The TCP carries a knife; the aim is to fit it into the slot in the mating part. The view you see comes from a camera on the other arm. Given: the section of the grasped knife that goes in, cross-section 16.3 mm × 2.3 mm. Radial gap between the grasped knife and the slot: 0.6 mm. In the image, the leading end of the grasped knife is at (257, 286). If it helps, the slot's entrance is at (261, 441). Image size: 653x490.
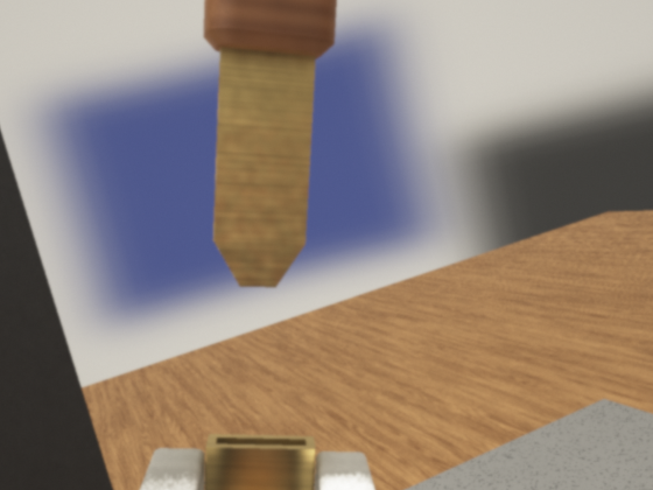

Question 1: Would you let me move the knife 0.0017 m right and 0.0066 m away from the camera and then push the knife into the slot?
Not yet. Turn the knife 11° clockwise, as seen from its rear end. Then make that move, and guide it straight in.
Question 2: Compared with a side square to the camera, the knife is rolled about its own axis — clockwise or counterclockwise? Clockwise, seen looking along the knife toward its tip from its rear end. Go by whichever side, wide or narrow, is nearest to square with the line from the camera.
counterclockwise
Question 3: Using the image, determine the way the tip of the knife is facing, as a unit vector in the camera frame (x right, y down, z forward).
[-0.05, 0.99, 0.13]
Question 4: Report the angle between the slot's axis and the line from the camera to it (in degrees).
69
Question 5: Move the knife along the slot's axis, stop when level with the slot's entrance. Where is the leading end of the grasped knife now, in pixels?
(251, 454)
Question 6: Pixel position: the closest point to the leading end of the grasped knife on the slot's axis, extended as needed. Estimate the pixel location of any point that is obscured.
(267, 281)
